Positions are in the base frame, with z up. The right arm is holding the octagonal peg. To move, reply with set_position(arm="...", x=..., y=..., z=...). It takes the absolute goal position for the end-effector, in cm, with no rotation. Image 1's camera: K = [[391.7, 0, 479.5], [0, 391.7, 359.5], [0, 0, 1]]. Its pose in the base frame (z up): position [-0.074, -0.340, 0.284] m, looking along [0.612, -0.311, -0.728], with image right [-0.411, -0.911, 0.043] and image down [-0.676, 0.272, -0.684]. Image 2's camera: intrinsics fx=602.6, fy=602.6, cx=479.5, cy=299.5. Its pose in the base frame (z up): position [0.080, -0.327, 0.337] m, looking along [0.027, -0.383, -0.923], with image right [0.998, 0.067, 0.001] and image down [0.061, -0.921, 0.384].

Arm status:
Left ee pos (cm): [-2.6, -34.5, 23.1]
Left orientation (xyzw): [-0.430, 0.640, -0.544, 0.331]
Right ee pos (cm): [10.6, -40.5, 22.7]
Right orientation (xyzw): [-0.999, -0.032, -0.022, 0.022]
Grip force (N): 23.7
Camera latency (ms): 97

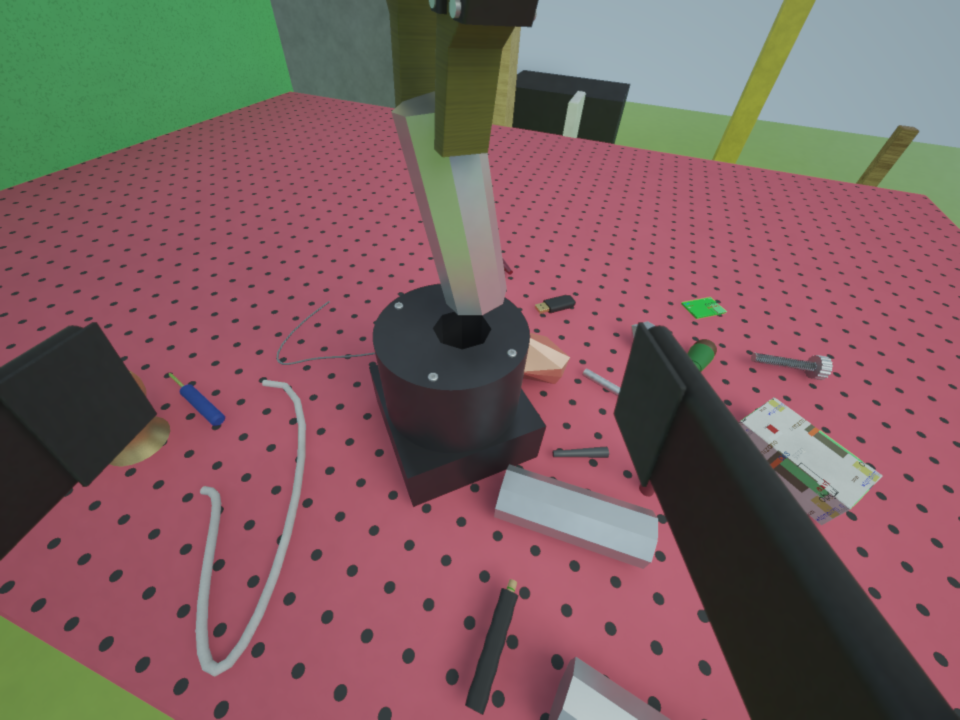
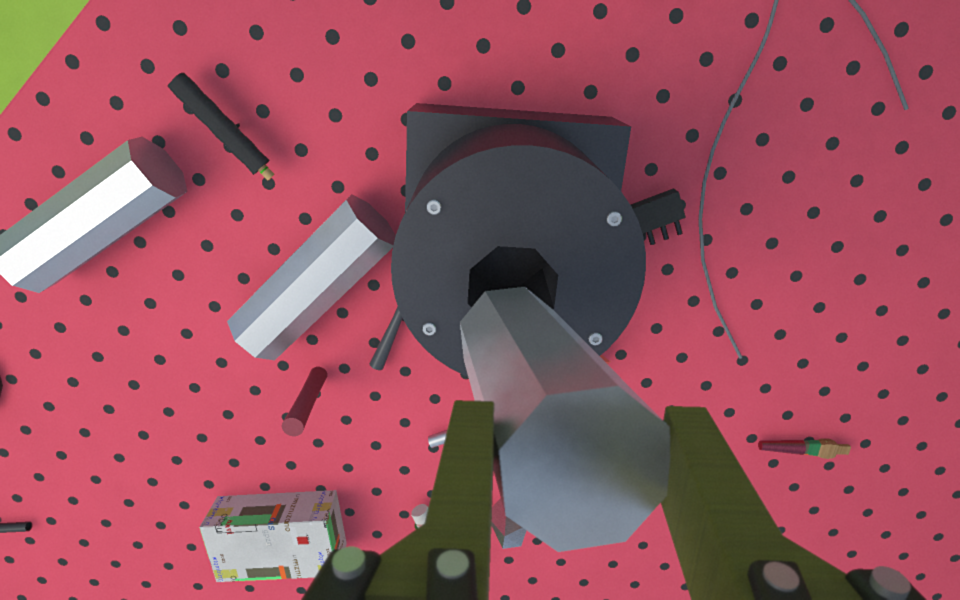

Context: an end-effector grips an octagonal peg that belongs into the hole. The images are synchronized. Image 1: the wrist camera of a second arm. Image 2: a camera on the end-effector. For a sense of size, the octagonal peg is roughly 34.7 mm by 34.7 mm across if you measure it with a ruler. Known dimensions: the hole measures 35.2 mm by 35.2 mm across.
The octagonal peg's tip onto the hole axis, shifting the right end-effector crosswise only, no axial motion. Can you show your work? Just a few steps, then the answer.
Now at [10.6, -40.5, 22.7]
Move by [0.2, 0.8, 0.0]
x: 10.6 + 0.2 = 10.8
y: -40.5 + 0.8 = -39.7
z: 22.7 + 0.0 = 22.7
Final answer: set_position(arm="right", x=10.8, y=-39.7, z=22.7)
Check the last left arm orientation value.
[-0.430, 0.640, -0.544, 0.331]
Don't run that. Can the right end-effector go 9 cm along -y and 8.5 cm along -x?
set_position(arm="right", x=2.1, y=-49.5, z=22.7)
